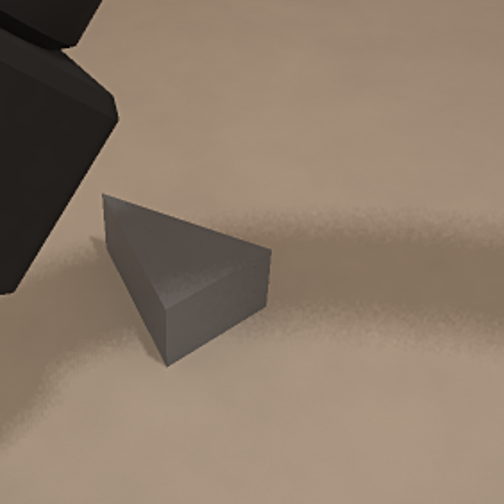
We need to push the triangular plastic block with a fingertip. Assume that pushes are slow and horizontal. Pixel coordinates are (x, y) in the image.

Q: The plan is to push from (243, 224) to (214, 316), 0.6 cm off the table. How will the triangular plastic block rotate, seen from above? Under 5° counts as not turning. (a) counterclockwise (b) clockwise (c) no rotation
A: b
